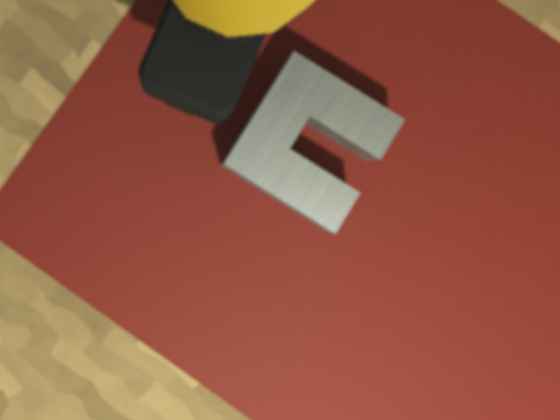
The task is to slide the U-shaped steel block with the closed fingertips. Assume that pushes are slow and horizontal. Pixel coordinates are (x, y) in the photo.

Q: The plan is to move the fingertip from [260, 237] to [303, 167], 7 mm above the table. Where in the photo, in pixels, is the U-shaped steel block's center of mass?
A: [304, 140]

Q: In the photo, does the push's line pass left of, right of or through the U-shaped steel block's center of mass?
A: Right of it

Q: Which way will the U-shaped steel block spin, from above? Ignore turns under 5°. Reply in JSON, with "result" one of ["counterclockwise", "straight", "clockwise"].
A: {"result": "counterclockwise"}
